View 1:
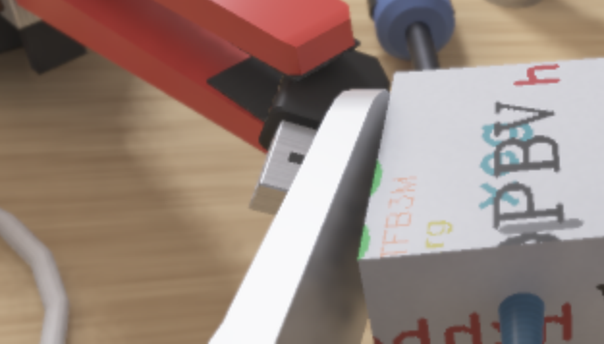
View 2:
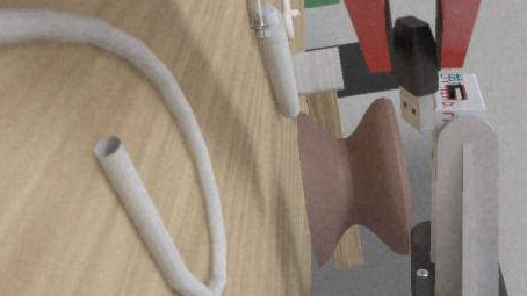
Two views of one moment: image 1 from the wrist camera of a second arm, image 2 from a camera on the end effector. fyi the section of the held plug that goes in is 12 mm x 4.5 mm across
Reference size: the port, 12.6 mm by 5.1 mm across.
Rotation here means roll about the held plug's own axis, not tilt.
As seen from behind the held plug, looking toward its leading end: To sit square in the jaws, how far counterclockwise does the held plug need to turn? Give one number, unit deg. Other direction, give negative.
-28
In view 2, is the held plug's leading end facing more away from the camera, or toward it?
away
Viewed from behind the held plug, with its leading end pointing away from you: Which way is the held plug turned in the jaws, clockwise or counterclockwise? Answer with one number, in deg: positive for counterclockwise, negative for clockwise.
28
